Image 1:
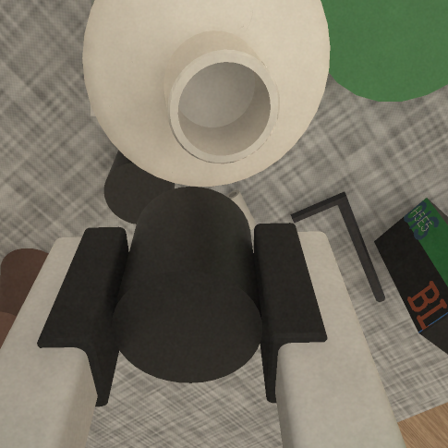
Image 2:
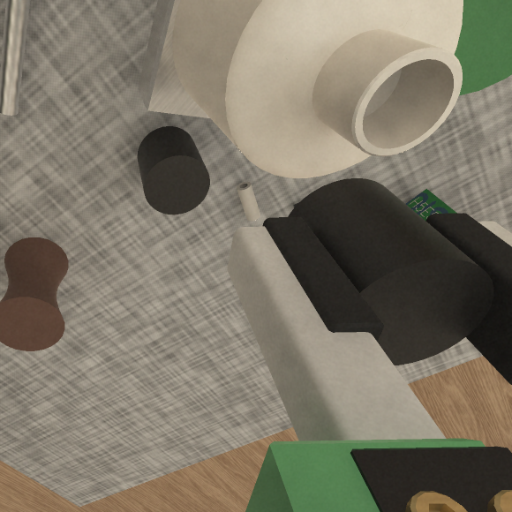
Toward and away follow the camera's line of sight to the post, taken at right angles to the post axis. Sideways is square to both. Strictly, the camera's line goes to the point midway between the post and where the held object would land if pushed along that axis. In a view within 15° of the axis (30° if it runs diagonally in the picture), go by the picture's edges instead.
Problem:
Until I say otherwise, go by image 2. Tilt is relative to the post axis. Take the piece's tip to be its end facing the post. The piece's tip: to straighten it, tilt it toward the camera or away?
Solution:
Toward, by 7°.
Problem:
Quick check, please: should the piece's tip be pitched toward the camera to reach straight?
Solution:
Yes
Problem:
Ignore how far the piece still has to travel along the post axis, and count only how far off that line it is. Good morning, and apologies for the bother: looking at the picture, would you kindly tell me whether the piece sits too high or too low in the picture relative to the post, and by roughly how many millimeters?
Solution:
Too low, by 27.6 mm
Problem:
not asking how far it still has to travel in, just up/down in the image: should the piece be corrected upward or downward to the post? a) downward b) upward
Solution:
b
